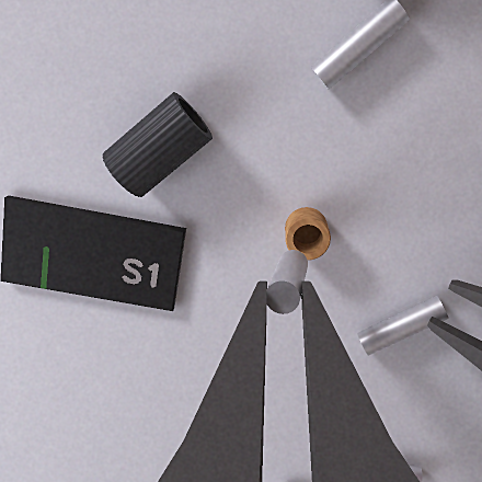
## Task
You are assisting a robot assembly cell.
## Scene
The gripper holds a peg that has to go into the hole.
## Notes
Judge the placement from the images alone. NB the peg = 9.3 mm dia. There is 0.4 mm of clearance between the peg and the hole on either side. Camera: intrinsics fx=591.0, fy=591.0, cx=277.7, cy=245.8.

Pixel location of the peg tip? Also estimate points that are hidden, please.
(293, 263)

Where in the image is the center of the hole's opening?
(308, 239)

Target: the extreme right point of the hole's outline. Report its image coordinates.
(323, 237)

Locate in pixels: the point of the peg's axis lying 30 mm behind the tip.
(283, 295)

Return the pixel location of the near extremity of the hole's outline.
(306, 224)

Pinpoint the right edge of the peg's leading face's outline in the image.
(307, 262)

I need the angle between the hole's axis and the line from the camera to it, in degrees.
18°

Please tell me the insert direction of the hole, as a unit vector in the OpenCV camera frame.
[0.00, -0.31, 0.95]

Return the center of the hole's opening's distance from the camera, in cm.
19.8 cm

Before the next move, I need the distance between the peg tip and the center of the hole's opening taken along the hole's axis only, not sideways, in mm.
12 mm

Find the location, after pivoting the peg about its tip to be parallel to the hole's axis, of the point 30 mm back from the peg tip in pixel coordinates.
(296, 301)

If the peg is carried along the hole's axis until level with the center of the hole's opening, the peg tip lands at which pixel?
(292, 251)

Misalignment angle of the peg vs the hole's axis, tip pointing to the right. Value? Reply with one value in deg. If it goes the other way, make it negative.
6

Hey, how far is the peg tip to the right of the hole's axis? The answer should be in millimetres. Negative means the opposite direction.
-6

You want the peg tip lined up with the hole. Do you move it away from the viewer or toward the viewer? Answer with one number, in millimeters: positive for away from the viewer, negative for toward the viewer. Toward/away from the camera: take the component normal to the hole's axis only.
-4

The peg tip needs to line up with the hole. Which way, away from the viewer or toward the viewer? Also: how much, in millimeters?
Toward, 4 mm

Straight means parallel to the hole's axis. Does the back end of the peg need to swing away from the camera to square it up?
Yes

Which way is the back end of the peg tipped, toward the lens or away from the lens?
Toward the lens
